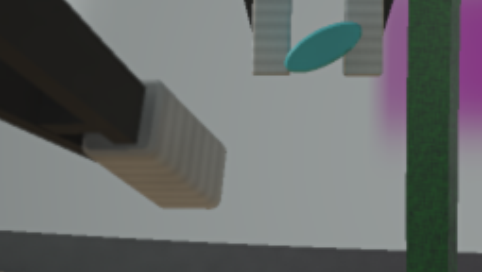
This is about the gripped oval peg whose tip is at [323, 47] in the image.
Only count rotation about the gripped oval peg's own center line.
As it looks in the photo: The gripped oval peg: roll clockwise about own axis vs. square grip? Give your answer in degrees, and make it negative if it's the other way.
-28

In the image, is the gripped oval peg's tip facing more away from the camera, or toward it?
toward

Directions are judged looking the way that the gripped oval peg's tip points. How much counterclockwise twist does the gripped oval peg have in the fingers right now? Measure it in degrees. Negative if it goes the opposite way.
-28

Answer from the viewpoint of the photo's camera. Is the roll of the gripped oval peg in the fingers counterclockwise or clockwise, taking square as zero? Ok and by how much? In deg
counterclockwise, 28 degrees
